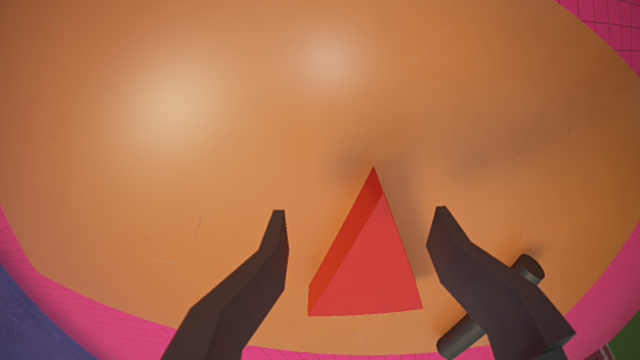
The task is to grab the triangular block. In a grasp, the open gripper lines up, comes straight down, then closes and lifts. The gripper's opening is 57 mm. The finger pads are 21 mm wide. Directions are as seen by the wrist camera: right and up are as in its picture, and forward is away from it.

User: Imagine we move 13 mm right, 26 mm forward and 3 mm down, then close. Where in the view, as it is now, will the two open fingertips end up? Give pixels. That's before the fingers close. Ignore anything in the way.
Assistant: (320, 227) and (433, 223)

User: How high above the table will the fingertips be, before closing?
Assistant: 14 mm

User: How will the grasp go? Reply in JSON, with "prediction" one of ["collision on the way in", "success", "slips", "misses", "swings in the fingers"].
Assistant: {"prediction": "success"}

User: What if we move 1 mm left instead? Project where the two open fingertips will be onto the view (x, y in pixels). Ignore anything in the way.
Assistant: (285, 230) and (429, 226)

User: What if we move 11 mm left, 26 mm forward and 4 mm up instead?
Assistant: (271, 212) and (389, 210)

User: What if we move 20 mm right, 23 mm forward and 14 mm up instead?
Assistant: (335, 193) and (450, 190)

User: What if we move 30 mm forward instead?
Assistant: (294, 220) and (408, 217)
